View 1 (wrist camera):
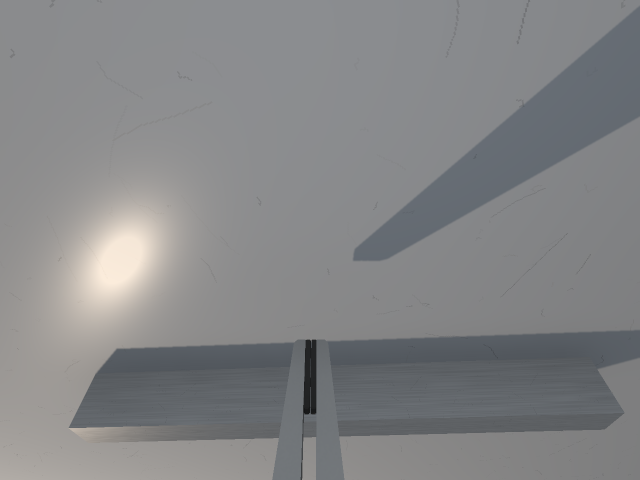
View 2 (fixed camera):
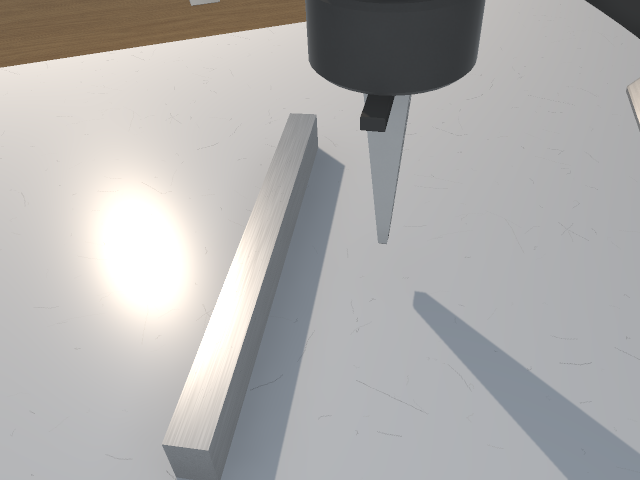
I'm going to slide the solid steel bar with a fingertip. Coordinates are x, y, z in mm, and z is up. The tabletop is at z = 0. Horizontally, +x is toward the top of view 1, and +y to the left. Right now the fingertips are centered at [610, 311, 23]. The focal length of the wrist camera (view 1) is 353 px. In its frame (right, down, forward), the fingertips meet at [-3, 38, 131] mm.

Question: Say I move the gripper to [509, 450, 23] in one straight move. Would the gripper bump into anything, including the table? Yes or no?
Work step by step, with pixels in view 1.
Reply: Path of the gripper's tip: [311, 342] to [67, 443]
Height above the table: 23 mm to 23 mm
After 103 mm, a finger hits the solid steel bar at [152, 426].
Answer: Yes

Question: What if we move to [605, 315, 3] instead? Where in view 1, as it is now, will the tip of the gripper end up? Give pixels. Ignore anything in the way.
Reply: [303, 307]

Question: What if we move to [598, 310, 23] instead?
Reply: [315, 360]

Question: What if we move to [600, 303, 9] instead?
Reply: [332, 328]

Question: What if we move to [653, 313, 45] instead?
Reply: [299, 323]
